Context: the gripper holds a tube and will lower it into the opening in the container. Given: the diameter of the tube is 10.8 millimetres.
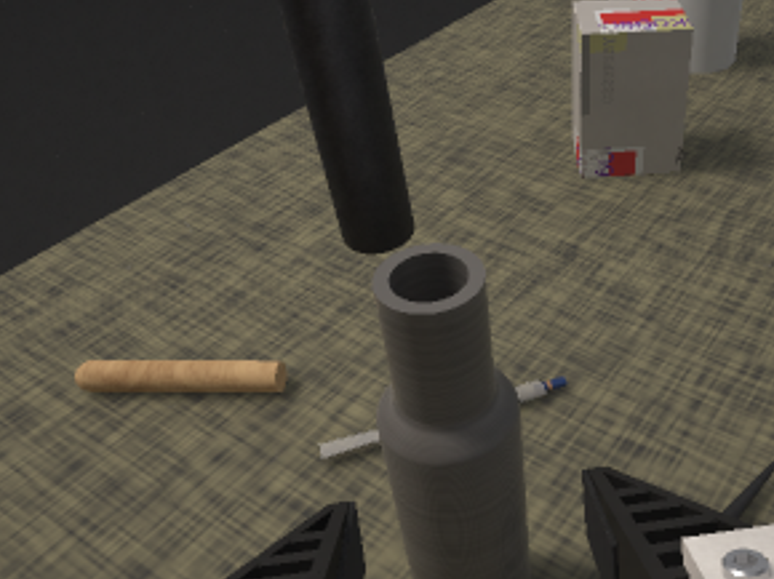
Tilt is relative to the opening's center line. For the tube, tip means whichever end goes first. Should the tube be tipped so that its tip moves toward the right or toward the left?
Its tip should move toward the left.
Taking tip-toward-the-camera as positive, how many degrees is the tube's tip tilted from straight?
-3 degrees
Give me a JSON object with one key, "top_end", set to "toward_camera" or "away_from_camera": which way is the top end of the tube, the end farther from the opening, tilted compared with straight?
{"top_end": "toward_camera"}
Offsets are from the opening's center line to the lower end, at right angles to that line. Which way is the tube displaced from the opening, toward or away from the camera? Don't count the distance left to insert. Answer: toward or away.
toward
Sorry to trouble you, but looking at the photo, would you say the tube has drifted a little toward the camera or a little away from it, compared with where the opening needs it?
toward
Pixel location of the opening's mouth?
[429, 276]
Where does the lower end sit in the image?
[378, 230]
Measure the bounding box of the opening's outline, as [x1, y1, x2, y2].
[389, 252, 469, 302]
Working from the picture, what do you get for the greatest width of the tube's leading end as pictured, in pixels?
73 px
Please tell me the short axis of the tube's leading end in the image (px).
44 px
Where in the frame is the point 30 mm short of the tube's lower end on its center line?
[334, 43]
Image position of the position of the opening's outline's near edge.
[433, 301]
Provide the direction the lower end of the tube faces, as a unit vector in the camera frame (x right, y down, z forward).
[0.04, 0.73, 0.69]
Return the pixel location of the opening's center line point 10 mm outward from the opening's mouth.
[422, 235]
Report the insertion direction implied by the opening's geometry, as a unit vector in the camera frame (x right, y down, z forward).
[0.02, 0.77, 0.64]
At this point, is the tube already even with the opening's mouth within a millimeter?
No
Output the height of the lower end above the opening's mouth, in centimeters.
2.90 cm
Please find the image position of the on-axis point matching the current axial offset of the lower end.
[409, 145]
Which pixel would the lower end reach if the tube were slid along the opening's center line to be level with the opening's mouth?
[404, 369]
